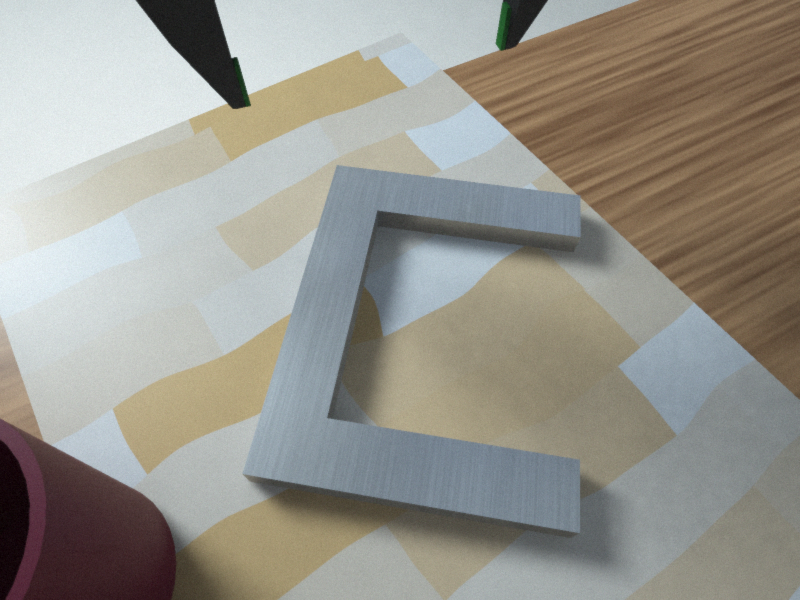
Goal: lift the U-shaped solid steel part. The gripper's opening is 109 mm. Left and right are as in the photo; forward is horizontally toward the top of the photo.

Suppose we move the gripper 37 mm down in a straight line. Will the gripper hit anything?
No.
